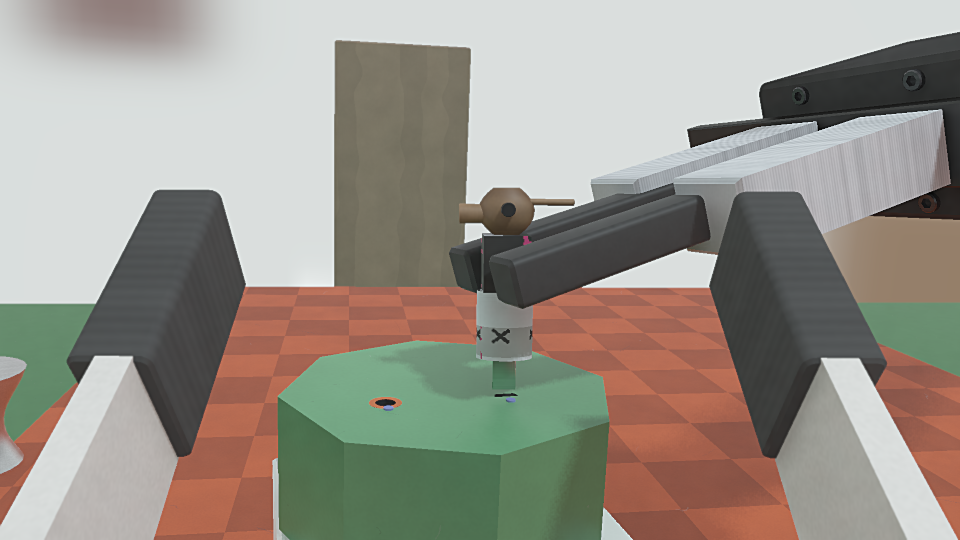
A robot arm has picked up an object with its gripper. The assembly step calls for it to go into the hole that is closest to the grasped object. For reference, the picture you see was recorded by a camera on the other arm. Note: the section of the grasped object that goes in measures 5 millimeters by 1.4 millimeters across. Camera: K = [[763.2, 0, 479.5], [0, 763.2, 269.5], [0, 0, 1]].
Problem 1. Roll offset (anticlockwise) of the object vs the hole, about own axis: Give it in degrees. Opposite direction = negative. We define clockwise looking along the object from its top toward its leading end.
-13.6
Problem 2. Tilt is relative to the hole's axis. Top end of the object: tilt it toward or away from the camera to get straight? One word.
toward
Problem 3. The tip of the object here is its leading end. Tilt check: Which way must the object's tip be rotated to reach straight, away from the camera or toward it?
The tip must be rotated 4.4° away from the camera.
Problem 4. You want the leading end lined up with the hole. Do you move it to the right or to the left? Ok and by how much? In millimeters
right, 0.4 mm
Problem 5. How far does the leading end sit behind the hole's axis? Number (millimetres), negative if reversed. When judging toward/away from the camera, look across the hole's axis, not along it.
-1.5
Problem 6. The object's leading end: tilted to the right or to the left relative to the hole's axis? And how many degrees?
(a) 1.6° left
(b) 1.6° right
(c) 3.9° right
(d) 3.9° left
b
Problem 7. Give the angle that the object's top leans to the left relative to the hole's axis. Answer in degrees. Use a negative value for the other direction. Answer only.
1.6
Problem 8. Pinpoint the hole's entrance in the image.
(505, 395)
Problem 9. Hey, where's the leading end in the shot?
(503, 388)
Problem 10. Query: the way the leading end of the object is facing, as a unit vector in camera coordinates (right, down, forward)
[-0.01, 0.99, 0.11]
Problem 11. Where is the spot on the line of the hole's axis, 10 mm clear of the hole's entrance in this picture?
(507, 350)
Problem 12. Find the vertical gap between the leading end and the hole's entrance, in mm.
1.9 mm
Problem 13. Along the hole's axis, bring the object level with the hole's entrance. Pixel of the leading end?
(503, 397)
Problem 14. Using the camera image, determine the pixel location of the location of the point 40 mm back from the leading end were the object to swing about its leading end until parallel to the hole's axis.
(512, 201)
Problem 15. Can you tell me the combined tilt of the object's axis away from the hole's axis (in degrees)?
4.6°
